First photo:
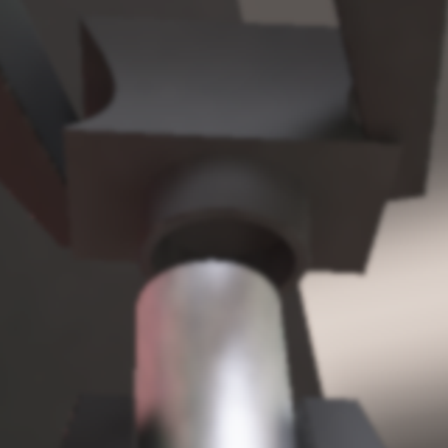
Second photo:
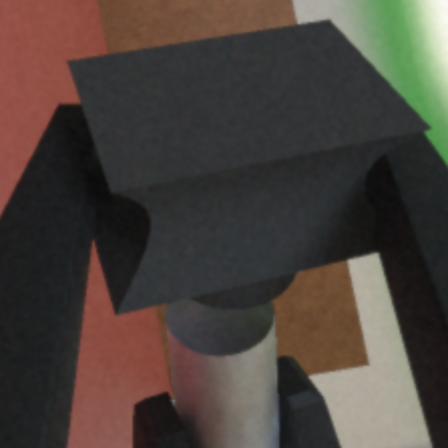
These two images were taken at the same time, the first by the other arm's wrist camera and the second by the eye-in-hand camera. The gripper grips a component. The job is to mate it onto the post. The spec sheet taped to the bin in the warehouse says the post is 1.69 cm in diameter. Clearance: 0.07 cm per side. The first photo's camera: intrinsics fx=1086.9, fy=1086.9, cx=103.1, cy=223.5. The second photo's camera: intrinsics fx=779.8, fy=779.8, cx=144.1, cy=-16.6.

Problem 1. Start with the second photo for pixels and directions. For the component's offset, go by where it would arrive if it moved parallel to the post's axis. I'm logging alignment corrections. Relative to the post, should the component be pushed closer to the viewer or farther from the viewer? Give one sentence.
It should be pushed closer to the viewer.
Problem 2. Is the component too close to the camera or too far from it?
Too far
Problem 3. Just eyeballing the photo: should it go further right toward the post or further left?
It should go further left.
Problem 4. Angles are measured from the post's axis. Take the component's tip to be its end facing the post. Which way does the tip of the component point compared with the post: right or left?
Left
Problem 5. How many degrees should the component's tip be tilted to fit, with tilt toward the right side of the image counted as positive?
5°
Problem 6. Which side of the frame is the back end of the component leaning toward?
Right
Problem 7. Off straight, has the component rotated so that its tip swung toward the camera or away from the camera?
Away from the camera
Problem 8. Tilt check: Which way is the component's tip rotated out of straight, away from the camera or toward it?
The tip is rotated 6° away from the camera.
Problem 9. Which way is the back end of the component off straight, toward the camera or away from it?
Toward the camera, by 6°.
